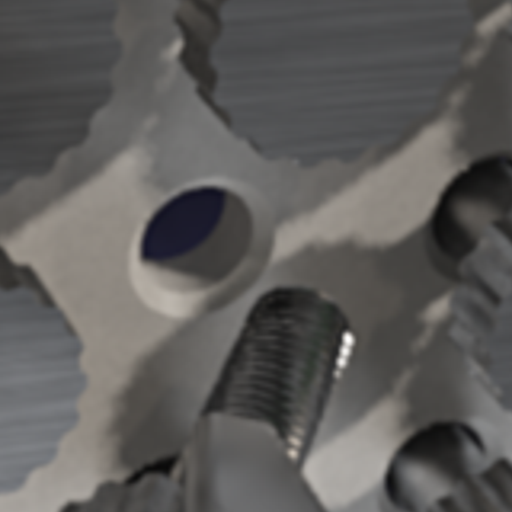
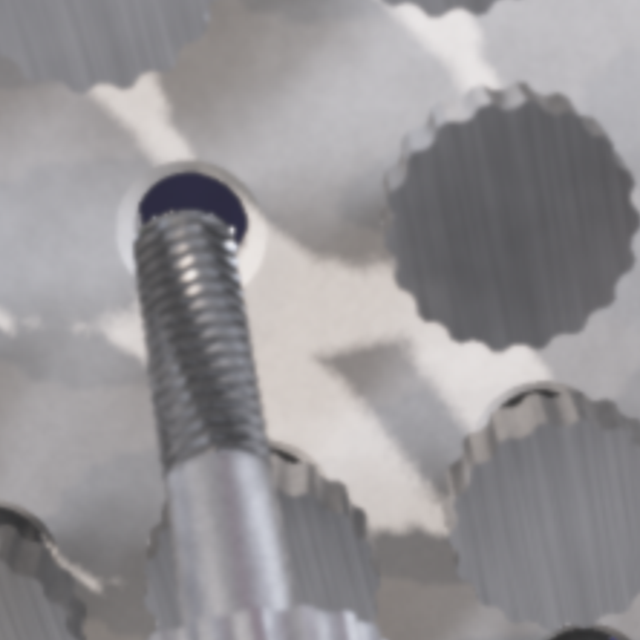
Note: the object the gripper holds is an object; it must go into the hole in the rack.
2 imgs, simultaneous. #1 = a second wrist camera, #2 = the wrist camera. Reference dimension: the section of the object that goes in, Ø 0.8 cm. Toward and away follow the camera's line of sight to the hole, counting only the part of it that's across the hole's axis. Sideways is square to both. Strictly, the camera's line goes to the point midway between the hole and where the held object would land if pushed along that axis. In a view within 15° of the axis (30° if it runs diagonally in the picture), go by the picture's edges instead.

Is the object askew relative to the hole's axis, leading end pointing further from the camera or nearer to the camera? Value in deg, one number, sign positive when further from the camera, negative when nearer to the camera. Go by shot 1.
25
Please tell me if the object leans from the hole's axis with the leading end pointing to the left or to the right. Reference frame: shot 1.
Right
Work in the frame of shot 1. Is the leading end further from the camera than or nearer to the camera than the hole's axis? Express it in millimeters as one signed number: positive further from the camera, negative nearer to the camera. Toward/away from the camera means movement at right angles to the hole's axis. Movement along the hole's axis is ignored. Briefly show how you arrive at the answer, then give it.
Shot 1: leading end at [299, 329], hole at [203, 248]
Shot 2: leading end at [182, 241], hole at [191, 233]
Let g be the gap along the axis, d the offset away from shot 1's camera, and s the offset to the right in shot 1
s ≈ 1.8 mm
In shot 1 it looks 9.0 mm out along the axis: 0.61 g + 0.79 d - 0.01 s = 9.0
In shot 2 it looks 0.7 mm out along the axis: 0.3 g - 0.85 d - 0.44 s = 0.7
Solving: g = 11.7 mm, d = 2.4 mm
=> 2.4
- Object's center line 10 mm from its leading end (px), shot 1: [269, 397]
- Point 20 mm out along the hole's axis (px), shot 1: [312, 385]
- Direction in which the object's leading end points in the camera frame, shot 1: [0.32, -0.47, 0.82]
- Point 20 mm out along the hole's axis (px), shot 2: [178, 316]
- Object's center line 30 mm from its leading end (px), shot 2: [236, 594]
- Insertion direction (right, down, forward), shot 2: [-0.10, -0.48, 0.87]
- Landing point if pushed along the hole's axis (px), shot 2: [190, 197]
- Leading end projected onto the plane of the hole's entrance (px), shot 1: [236, 252]
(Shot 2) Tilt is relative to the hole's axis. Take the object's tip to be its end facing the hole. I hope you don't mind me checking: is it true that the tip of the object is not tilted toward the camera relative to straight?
No
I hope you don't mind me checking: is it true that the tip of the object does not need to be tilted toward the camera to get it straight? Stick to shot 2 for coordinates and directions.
Yes
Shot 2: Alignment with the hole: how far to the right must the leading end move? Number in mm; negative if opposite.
0.6
